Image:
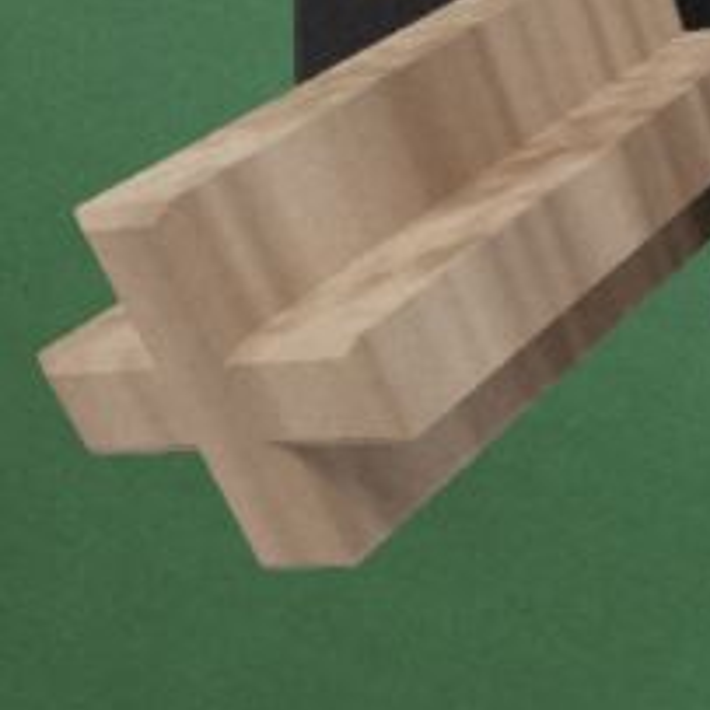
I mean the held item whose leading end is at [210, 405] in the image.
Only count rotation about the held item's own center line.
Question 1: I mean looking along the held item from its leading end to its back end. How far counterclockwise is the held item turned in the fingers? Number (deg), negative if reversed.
29
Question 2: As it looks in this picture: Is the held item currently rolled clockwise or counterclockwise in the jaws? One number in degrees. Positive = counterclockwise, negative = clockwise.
29
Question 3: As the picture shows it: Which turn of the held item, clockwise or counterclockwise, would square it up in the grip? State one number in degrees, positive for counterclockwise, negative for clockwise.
-29
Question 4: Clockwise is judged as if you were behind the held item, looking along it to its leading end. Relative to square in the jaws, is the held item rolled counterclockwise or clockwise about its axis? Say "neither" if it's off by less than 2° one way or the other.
clockwise
